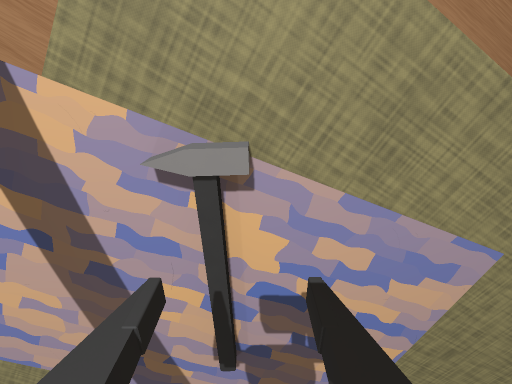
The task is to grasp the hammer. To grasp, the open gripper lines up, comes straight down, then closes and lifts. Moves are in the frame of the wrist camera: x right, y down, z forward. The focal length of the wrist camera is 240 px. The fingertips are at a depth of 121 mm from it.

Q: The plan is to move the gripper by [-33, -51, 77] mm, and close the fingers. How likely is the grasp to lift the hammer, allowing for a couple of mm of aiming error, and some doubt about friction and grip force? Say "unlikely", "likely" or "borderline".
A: likely

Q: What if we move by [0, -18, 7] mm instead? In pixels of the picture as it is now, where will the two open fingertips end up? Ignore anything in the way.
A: [169, 251] and [304, 250]

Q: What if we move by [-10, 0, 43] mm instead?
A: [174, 264] and [279, 263]

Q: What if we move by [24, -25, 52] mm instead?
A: [224, 225] and [324, 224]

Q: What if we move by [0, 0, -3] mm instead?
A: [162, 292] and [307, 291]
